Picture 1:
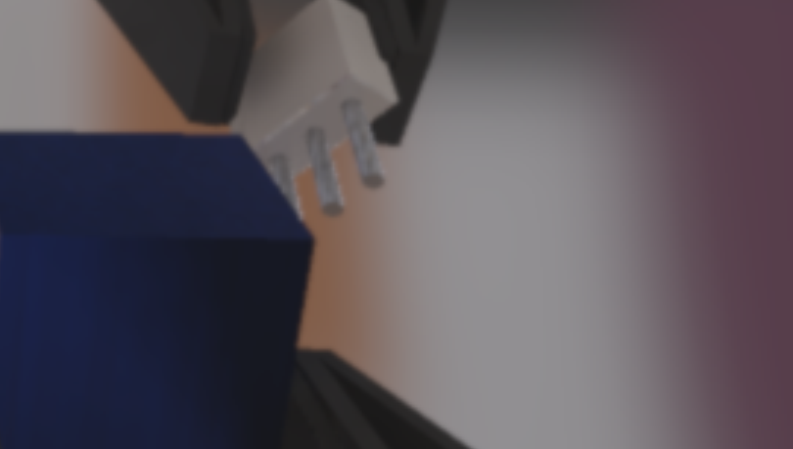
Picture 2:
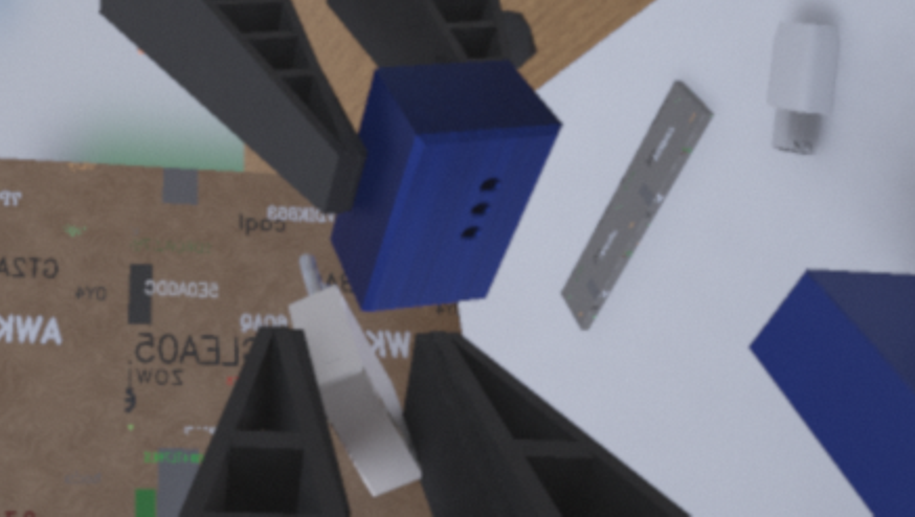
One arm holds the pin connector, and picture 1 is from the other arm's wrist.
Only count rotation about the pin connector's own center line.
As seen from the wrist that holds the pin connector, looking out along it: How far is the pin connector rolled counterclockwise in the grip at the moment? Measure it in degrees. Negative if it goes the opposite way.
31.0
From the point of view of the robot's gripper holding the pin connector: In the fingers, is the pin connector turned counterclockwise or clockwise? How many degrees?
31.0° counterclockwise
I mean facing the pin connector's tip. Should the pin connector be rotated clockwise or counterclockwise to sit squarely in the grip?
counterclockwise
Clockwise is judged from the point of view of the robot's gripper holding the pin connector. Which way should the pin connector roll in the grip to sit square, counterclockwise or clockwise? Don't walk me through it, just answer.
clockwise
